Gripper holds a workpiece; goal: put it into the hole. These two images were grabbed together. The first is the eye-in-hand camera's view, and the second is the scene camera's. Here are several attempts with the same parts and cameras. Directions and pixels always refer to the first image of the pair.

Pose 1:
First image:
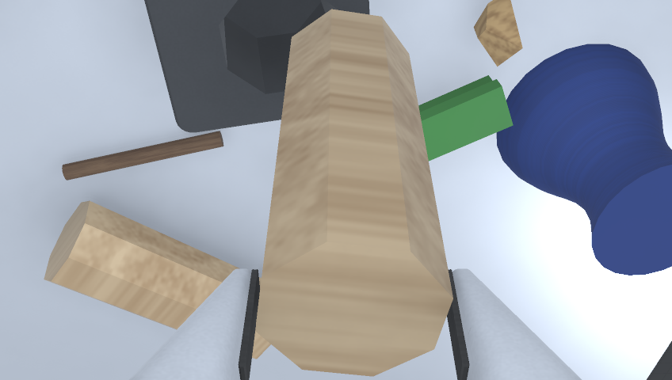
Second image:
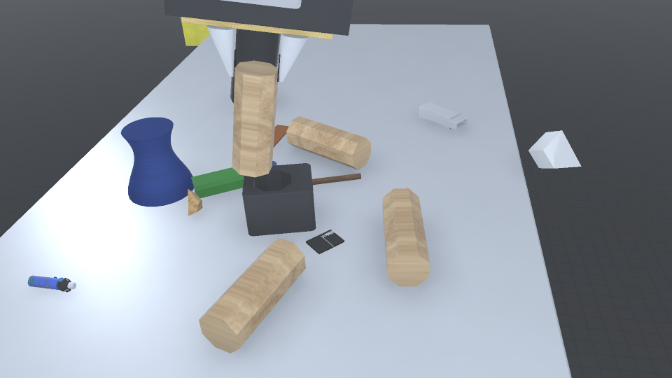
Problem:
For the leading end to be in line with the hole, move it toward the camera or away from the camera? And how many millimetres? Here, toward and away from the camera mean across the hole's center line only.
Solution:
Toward, 9.2 mm
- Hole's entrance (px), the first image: (281, 39)
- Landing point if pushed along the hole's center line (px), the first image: (339, 47)
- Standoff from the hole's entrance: 14.9 mm

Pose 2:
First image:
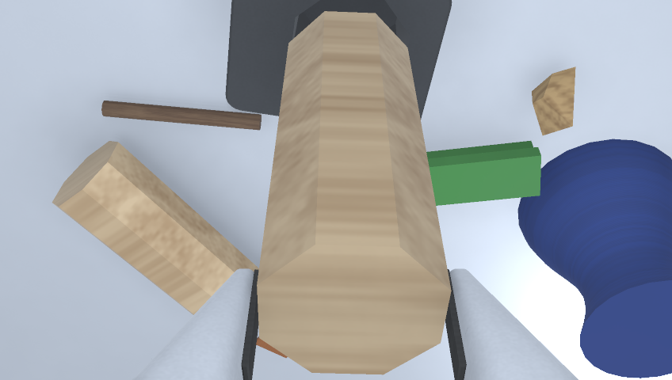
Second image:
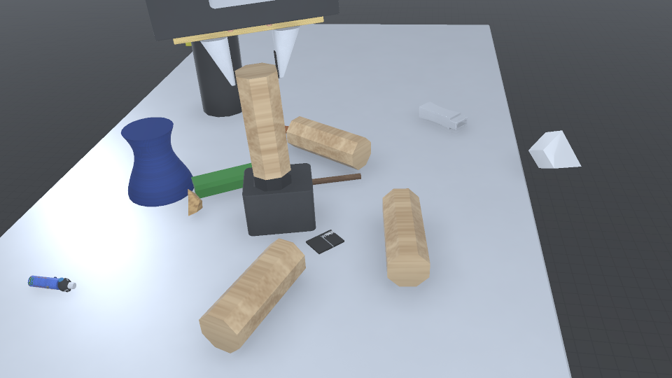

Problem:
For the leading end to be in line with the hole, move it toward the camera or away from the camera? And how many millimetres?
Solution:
Toward, 0.2 mm

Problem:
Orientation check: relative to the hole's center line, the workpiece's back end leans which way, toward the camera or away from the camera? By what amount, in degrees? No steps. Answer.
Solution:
Away, 1°
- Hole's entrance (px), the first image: (349, 48)
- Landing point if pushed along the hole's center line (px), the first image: (347, 49)
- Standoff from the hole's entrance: 13.4 mm

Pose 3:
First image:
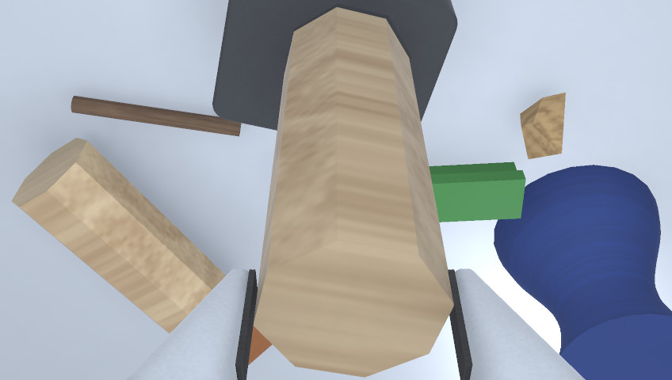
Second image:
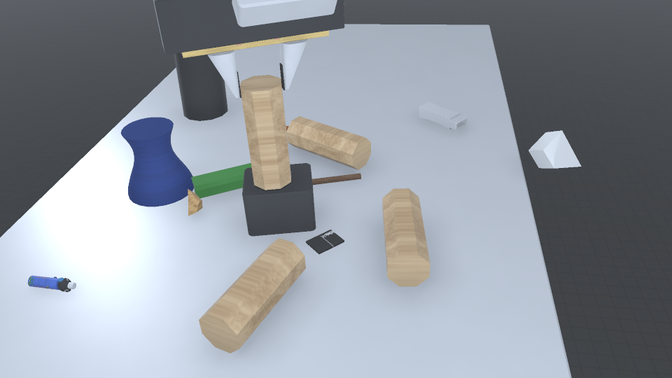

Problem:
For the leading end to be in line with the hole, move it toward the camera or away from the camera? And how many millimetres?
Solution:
Toward, 0.1 mm

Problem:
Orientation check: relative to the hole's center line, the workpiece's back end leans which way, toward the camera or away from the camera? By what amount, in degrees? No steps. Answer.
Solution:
0°
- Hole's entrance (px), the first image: (347, 64)
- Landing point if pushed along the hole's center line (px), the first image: (346, 64)
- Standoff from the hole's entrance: 1.2 mm

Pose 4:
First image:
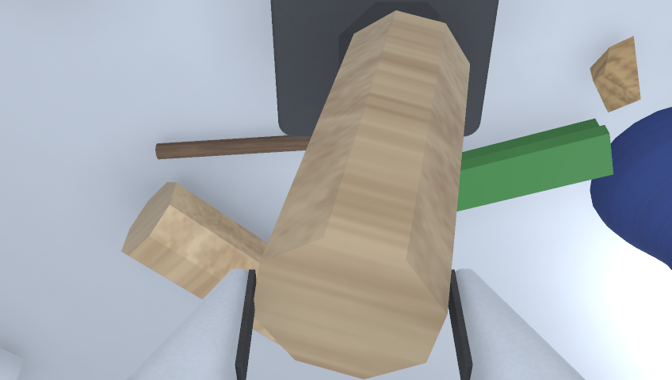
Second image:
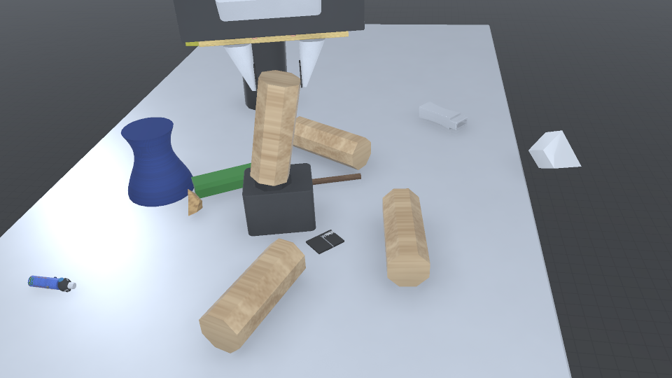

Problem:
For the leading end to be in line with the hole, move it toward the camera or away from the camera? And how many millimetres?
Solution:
Toward, 1.5 mm

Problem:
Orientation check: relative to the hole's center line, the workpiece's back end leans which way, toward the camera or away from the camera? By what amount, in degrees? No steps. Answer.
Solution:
Toward, 2°
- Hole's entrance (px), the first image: (397, 58)
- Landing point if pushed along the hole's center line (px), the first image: (404, 61)
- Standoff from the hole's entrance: 6.1 mm
